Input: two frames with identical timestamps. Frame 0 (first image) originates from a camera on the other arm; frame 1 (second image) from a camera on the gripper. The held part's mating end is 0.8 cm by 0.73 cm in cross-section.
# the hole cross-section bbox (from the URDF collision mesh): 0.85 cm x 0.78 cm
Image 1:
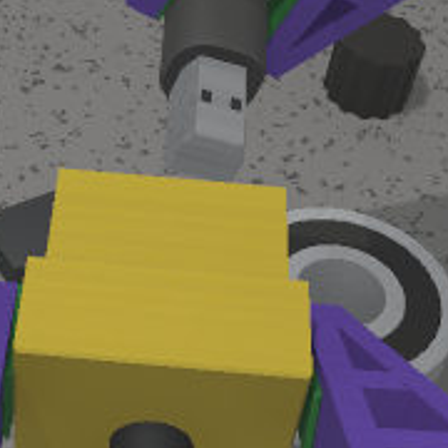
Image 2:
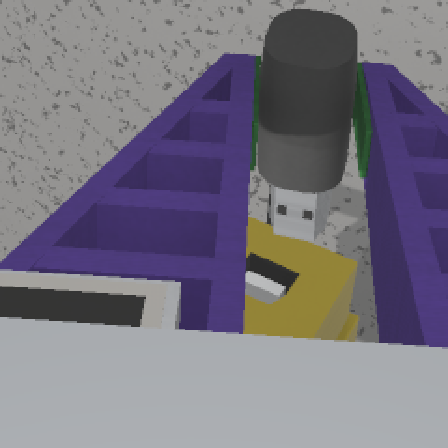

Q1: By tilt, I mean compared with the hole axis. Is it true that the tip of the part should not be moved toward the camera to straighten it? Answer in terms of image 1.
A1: No

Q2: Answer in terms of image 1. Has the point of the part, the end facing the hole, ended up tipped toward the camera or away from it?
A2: Away from it

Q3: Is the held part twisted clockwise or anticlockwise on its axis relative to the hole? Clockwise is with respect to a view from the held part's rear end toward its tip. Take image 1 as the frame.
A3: anticlockwise

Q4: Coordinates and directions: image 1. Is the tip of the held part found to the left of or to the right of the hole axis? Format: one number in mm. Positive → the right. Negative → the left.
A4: 4.3

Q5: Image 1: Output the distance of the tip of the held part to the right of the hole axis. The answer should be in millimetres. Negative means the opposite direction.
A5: 4.3
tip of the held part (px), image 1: (208, 158)
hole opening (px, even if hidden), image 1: (163, 252)
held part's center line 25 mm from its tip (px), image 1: (215, 4)
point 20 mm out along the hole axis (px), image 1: (171, 124)
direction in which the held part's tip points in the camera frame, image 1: [-0.10, 0.80, -0.59]
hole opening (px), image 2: (263, 279)
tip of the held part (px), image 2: (298, 219)
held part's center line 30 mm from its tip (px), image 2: (309, 59)
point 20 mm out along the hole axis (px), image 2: (273, 181)
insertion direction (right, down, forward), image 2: [-0.06, 0.84, 0.54]
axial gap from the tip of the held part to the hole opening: 14.8 mm
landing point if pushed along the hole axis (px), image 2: (289, 290)
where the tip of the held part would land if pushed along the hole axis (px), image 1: (204, 256)
